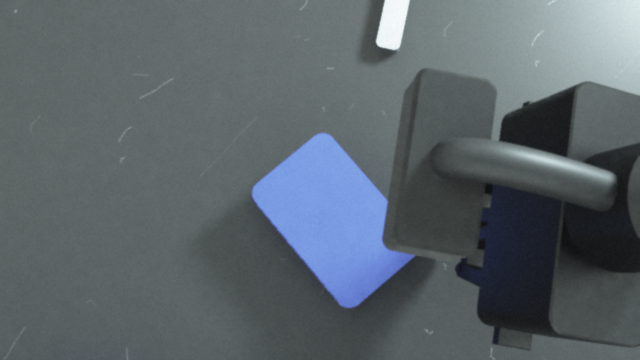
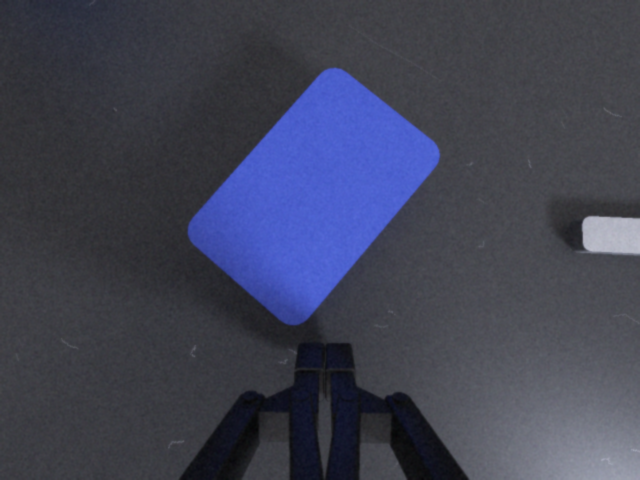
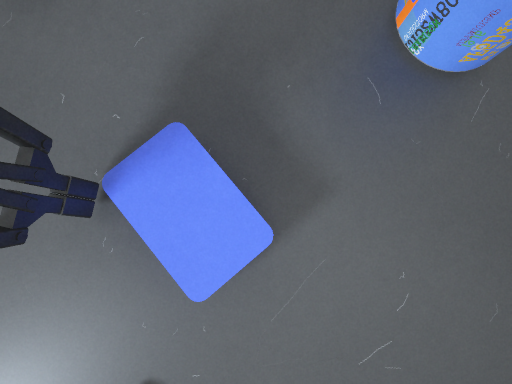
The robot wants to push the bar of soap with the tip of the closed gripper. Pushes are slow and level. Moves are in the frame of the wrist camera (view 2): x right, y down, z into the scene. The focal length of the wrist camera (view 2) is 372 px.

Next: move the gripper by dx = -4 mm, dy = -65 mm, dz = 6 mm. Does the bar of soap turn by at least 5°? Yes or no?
Yes

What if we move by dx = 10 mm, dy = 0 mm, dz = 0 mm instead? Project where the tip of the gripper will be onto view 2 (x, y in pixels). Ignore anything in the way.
[350, 356]
